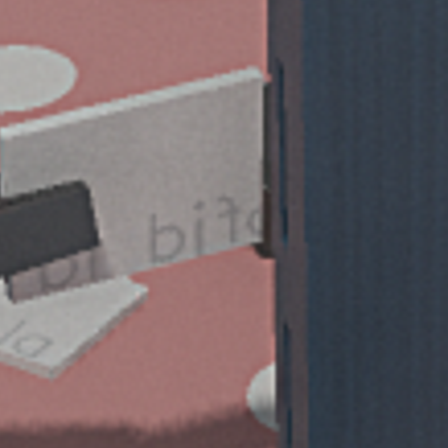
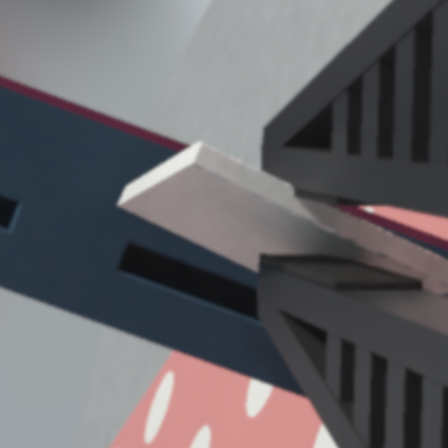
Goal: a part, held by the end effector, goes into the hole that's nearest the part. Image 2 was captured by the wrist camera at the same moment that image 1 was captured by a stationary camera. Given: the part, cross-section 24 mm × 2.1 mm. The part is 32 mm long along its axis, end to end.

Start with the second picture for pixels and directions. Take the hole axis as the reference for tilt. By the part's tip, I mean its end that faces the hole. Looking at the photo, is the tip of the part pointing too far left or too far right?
It's pointing too far left.

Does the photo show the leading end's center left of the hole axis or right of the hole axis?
left

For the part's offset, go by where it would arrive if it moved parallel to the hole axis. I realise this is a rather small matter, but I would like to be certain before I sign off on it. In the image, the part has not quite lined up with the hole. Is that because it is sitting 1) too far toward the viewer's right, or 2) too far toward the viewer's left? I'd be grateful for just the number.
2

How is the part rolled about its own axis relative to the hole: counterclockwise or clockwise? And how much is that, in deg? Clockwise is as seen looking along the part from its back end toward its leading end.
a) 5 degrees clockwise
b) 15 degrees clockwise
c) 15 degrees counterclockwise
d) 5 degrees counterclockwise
a

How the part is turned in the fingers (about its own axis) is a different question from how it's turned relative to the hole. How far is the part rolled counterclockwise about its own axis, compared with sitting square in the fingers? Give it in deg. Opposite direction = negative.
-25

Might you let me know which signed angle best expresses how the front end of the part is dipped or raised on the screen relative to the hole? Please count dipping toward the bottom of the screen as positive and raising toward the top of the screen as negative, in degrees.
+10°

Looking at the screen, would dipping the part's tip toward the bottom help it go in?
No

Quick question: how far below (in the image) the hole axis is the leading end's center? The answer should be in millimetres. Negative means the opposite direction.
-5

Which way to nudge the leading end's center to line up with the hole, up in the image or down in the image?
down
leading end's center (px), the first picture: x=260, y=155
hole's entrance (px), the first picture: x=282, y=155
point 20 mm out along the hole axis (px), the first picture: x=117, y=178
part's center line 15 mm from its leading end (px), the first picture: x=141, y=184
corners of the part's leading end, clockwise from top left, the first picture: x=257, y=66, x=264, y=75, x=262, y=241, x=255, y=231
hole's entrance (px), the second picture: x=237, y=298
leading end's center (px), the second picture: x=230, y=248
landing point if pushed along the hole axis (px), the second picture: x=223, y=244
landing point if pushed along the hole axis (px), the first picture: x=290, y=151
